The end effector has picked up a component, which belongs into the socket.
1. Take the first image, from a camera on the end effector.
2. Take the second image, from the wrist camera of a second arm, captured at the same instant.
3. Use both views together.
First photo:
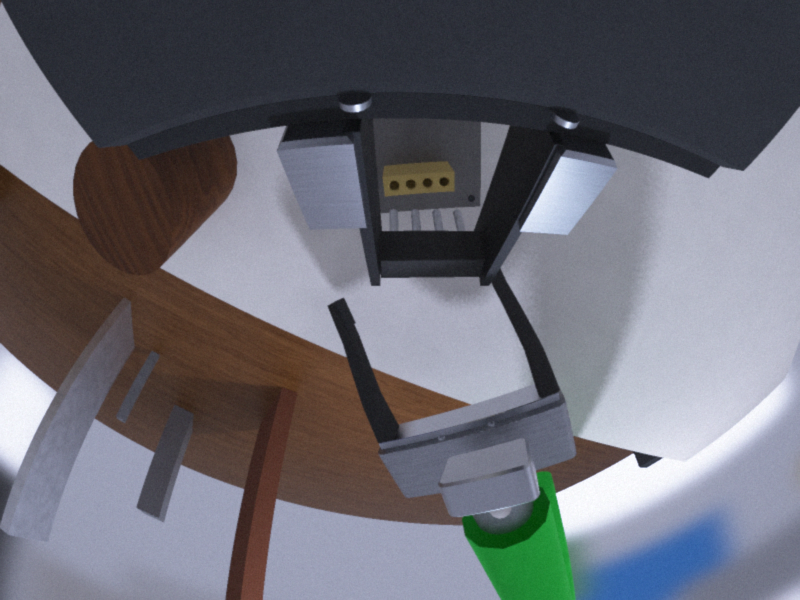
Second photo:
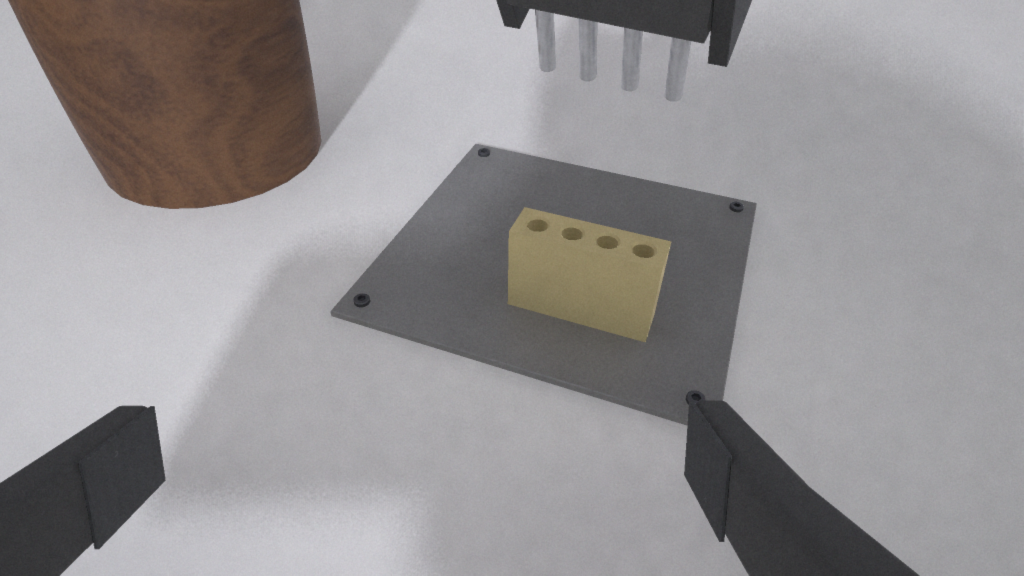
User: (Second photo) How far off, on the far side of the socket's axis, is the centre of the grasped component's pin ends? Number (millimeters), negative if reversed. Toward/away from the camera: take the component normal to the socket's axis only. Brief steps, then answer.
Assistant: The second photo: leading end at (608, 80), socket at (589, 236)
The first photo: leading end at (425, 212), socket at (419, 183)
Let g be the gap along the axis, d the offset away from the second photo's camera, and s the offset to the right in the second photo
s ≈ 0.0 mm
In the second photo it looks 28.3 mm out along the axis: 0.8 g + 0.6 d = 28.3
In the first photo it looks 11.1 mm out along the axis: 0.31 g - 0.95 d - 0.05 s = 11.1
Solving: g = 35.5 mm, d = -0.1 mm
Answer: -0.1
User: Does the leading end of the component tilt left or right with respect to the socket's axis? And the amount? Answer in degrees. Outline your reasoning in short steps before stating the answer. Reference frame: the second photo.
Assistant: Leading end at (608, 80)
10 mm back along its center line: (610, 32)
If it were straight, that would be at (615, 23)
The difference has a component of 4.4 px left
At about 5.97 px/mm, that's 4.4 / 5.97 = 0.7 mm
Its tail end leans asin(0.7 / 10) = 4° that way, so its leading end points right
Answer: 4 degrees right
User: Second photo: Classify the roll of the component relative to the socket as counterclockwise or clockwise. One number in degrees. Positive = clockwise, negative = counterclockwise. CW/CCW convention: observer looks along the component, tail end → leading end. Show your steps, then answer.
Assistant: Across its leading end, its midline runs from (541, 64) to (681, 97)
Matched to the socket, that would run from (538, 69) to (683, 92)
So it's rolled about 5° clockwise
Answer: 5
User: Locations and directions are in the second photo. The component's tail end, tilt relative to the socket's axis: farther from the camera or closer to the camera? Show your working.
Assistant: If it were straight, the component would be seen about 66° from end-on
It's seen about 50° from end-on
Its tail end leans 66 - 50 = 16° closer to the camera, so its leading end points farther from the camera
Answer: closer
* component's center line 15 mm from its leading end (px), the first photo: (429, 240)
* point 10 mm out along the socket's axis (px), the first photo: (420, 190)
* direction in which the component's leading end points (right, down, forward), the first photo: [-0.03, -0.83, 0.56]
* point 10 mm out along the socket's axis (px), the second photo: (594, 198)
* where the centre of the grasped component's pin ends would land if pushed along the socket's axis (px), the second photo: (589, 236)
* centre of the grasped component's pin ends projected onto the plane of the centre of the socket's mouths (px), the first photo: (419, 184)
